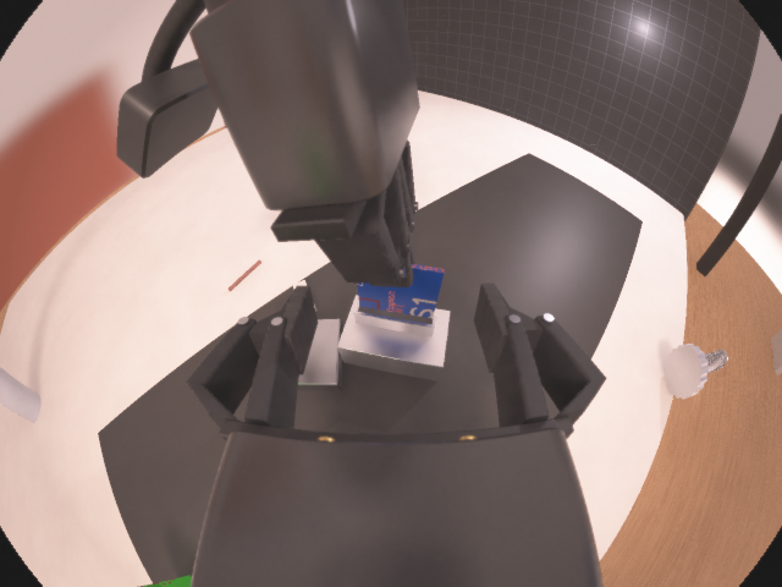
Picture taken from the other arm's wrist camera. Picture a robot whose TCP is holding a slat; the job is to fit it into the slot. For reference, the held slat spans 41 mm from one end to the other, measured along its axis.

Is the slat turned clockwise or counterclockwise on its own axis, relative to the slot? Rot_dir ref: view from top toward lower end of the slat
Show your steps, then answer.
Across its lower end, its midline runs from (360, 304) to (432, 316)
Matched to the slot, that would run from (360, 303) to (432, 317)
So it's rolled about 2° counterclockwise
=> counterclockwise

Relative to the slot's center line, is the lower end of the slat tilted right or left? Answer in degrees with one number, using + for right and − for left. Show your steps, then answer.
Lower end at (396, 310)
20 mm back along its center line: (397, 289)
If it were straight, that would be at (395, 290)
The difference has a component of 1.8 px right
At about 1.79 px/mm, that's 1.8 / 1.79 = 1.0 mm
Its top leans asin(1.0 / 20) = 3° that way, so its lower end points left
=> -3

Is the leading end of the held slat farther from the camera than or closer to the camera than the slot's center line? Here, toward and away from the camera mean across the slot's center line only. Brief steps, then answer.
Lower end at (396, 310), slot at (394, 315)
Gap along the axis ≈ 2.4 mm
Pushed straight in, it lands at (396, 312)
Its miss has a component of 2.4 px farther from the camera
Scale that way ≈ 1.35 px/mm
Offset = 2.4 / 1.35 = 1.8 mm
=> farther
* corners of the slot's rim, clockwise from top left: (359, 305), (433, 318), (432, 324), (357, 311)
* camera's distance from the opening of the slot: 17.6 cm
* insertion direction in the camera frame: [0.02, 0.60, 0.80]
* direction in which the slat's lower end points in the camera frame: [-0.03, 0.62, 0.78]
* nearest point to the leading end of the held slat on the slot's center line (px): (394, 312)
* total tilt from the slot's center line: 3°
